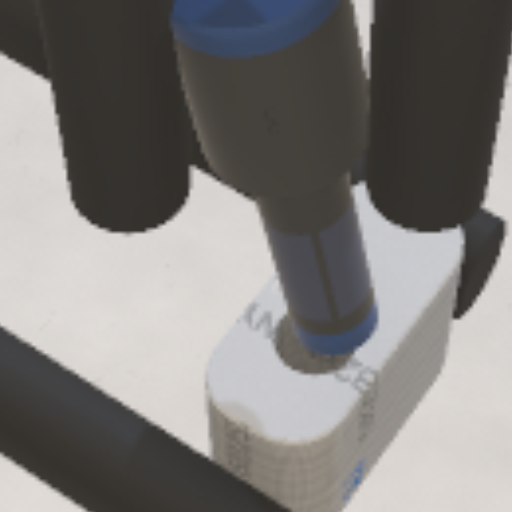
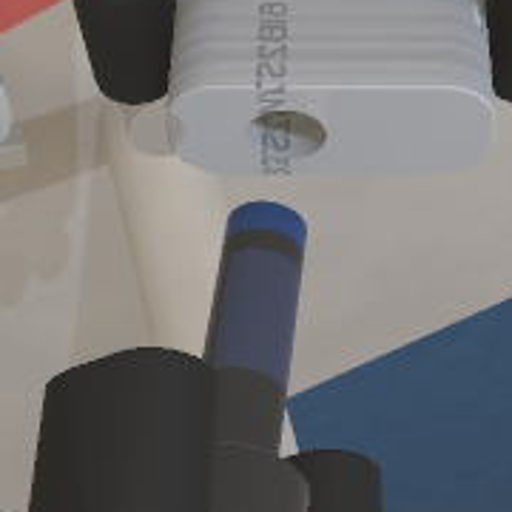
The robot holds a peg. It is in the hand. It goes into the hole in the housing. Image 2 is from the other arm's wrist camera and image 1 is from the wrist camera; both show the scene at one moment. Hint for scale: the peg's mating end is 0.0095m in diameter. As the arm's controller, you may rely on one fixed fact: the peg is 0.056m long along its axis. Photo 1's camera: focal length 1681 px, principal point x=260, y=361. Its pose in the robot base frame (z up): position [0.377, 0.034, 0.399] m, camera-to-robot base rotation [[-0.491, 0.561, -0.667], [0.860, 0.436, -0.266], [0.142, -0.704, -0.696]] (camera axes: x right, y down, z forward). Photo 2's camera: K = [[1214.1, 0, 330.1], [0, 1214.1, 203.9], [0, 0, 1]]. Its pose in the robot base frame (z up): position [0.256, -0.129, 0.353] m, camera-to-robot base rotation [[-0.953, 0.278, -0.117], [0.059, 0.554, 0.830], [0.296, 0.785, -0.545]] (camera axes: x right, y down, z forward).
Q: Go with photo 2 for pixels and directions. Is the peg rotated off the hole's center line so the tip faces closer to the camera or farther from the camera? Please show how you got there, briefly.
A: Tip at x=266, y=228
30 mm back along its center line: x=232, y=454
If it were straight, that would be at x=258, y=473
The difference has a component of 15.1 px closer to the camera
At about 3.71 px/mm, that's 15.1 / 3.71 = 4.1 mm
Its tail end leans asin(4.1 / 30) = 8° that way, so its tip points farther from the camera
=> farther

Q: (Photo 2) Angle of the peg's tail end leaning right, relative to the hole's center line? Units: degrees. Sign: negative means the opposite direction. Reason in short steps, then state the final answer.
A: Tip at x=266, y=228
30 mm back along its center line: x=232, y=454
If it were straight, that would be at x=258, y=473
The difference has a component of 26.2 px left
At about 9.84 px/mm, that's 26.2 / 9.84 = 2.7 mm
Its tail end leans asin(2.7 / 30) = 5° that way, so its tip points right
=> -5

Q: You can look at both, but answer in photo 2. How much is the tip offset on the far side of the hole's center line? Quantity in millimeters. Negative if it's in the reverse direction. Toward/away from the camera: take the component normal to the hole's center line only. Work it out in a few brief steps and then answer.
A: Photo 2: tip at x=266, y=228, hole at x=285, y=135
Photo 1: tip at x=335, y=318, hole at x=315, y=338
Let g be the gap along the axis, d the offset away from photo 2's camera, and s the offset to the right in photo 2
s ≈ -1.9 mm
In photo 2 it looks 10.8 mm out along the axis: 0.8 g + 0.6 d = 10.8
In photo 1 it looks 2.3 mm out along the axis: 0.52 g - 0.49 d + 0.7 s = 2.3
Solving: g = 10.6 mm, d = 3.9 mm
=> +3.9
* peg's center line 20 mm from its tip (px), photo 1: x=308, y=212
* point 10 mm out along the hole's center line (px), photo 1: x=316, y=292
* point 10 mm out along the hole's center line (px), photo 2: x=283, y=205
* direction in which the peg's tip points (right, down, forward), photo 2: [0.08, -0.74, 0.66]
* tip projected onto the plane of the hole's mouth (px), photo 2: x=269, y=154
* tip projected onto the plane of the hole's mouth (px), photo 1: x=332, y=367
